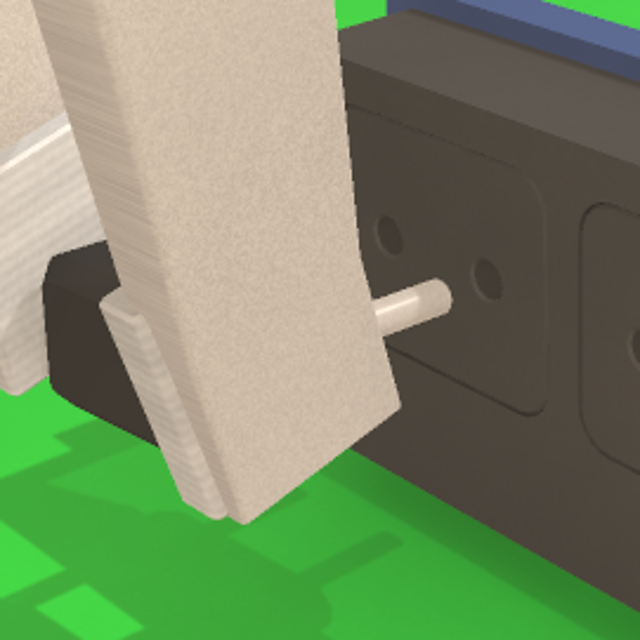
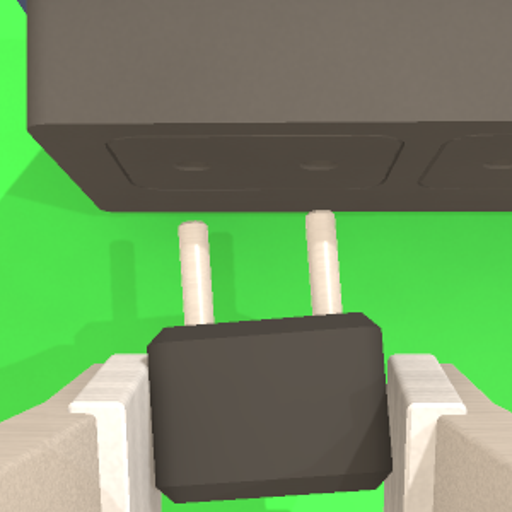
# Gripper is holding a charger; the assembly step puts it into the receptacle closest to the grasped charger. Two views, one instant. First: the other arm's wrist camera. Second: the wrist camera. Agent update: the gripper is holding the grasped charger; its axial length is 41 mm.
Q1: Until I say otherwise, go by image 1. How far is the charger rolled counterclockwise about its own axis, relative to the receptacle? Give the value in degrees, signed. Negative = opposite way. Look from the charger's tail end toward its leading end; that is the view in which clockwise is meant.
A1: 1.4

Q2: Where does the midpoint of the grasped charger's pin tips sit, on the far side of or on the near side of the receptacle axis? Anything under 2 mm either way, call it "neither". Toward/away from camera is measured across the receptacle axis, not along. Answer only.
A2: neither

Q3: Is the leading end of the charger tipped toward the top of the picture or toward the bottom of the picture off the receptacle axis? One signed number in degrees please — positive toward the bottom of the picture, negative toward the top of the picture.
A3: 1.0

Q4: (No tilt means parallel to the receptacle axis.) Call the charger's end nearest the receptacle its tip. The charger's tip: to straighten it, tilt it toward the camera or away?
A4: Toward, by 5.6°.

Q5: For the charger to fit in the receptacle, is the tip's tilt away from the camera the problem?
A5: Yes

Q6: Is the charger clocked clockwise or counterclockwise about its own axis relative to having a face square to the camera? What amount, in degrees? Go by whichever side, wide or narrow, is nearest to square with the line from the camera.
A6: 27.8° clockwise
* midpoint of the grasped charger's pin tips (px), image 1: (387, 275)
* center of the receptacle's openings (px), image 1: (435, 258)
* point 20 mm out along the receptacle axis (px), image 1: (309, 305)
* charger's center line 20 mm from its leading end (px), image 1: (264, 318)
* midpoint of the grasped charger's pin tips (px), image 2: (255, 218)
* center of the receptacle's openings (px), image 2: (255, 165)
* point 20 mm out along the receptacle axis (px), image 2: (255, 299)
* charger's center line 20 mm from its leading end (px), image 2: (265, 351)
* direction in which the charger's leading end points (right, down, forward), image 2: [-0.07, -0.99, 0.07]
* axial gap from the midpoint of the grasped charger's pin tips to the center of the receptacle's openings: 8 mm
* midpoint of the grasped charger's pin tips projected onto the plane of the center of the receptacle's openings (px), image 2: (255, 165)
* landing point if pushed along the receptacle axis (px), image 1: (435, 257)

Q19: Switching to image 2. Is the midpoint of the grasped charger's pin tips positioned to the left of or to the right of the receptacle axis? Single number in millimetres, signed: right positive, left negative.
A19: 0
